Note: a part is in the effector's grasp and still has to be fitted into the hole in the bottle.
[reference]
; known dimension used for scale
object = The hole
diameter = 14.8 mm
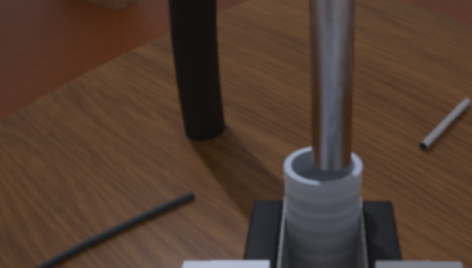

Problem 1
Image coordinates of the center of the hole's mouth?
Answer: (323, 164)
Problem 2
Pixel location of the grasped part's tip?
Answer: (331, 160)
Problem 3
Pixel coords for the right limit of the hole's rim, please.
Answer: (355, 164)
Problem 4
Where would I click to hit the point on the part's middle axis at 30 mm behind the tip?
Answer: (332, 29)
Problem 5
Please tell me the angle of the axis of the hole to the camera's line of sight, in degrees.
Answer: 60°
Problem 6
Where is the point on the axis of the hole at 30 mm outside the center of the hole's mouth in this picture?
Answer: (323, 39)
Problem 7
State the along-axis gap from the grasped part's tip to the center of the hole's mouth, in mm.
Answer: 4 mm
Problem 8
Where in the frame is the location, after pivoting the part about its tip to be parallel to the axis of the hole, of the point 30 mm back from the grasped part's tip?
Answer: (333, 29)
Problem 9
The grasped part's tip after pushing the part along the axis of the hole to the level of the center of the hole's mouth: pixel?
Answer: (331, 174)
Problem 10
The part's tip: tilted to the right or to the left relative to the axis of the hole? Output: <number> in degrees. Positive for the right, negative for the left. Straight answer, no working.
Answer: 1
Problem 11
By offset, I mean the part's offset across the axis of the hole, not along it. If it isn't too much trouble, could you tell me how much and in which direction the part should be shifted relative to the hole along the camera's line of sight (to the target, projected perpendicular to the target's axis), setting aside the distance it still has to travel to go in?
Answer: 5 mm away from the camera
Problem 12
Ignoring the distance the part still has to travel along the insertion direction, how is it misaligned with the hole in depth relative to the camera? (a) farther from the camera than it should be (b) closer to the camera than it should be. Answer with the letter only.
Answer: b
